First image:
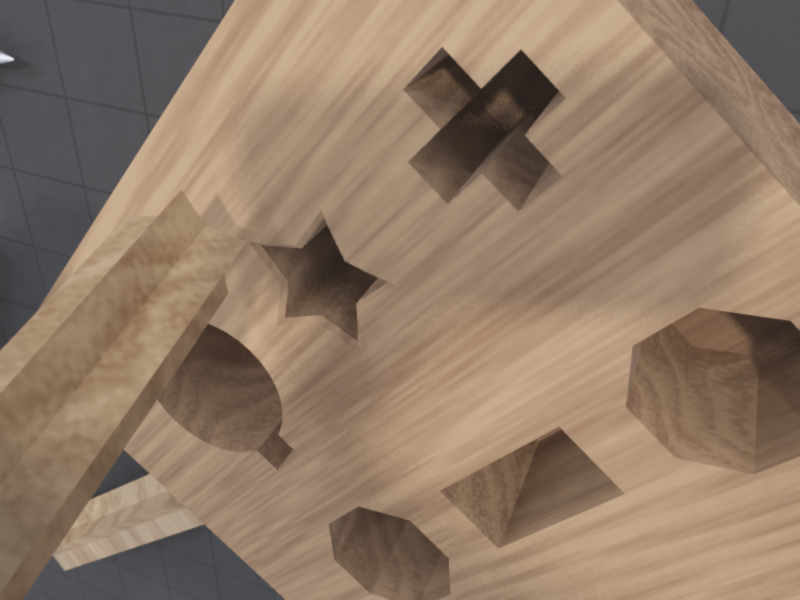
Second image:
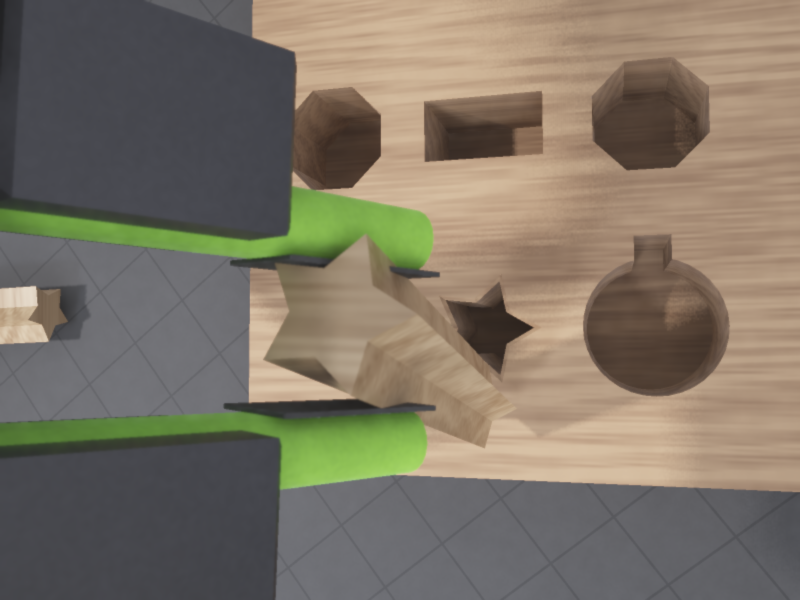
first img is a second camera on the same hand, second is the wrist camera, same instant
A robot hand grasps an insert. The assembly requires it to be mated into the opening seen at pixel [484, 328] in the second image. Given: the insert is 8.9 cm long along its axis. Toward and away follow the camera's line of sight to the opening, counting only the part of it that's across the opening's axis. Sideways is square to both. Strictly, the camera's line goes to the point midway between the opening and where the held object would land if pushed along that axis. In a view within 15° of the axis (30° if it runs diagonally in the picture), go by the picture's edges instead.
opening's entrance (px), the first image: [319, 285]
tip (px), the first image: [188, 244]
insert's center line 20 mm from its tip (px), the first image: [112, 340]
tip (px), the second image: [473, 406]
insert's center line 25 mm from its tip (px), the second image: [451, 391]
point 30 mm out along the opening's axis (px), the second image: [459, 324]
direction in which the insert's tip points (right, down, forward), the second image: [0.26, 0.24, 0.94]
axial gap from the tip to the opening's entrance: 13.4 mm
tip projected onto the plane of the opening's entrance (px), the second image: [484, 401]
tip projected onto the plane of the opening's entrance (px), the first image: [241, 205]

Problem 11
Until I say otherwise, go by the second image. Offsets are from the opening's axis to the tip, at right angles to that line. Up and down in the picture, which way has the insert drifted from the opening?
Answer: Down

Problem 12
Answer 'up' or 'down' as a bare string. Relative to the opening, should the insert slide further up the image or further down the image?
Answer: up

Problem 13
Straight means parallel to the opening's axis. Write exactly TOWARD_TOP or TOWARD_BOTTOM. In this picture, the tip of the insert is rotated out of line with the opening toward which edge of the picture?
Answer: TOWARD_BOTTOM

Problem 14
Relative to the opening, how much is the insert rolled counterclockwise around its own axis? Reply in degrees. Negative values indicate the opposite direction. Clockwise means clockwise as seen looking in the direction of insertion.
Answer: -2.1

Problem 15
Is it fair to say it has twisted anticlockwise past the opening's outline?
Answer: No
